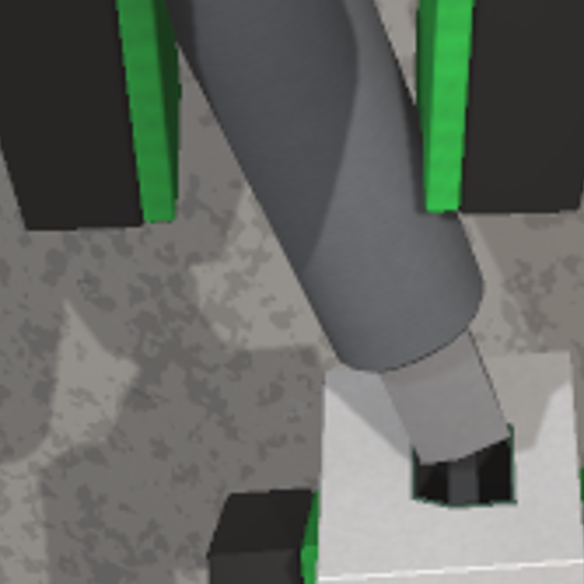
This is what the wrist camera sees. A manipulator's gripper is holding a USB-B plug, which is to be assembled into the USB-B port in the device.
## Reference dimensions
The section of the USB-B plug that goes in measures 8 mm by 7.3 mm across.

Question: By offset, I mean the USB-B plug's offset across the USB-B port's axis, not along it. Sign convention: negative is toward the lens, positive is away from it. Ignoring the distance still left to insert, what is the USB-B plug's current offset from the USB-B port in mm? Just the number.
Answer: 2.0
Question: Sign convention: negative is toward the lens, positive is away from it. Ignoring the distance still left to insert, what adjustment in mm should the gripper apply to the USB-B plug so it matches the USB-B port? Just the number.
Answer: -2.0
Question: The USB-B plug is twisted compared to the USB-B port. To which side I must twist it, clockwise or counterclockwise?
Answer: Clockwise
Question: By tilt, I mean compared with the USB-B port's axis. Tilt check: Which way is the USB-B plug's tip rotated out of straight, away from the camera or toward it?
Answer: The tip is rotated 2° toward the camera.
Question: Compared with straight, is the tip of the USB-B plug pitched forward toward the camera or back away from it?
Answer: The tip is pitched forward toward the camera.
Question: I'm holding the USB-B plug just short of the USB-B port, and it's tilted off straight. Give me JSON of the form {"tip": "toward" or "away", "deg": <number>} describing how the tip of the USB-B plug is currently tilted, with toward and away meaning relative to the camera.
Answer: {"tip": "toward", "deg": 2}
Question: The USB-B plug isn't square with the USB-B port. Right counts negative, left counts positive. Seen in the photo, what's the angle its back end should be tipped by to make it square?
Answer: -16°
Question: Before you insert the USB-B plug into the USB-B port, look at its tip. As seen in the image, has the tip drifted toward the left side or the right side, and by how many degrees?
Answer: The right side, 16 degrees
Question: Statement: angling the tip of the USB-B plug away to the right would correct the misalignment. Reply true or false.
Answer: false
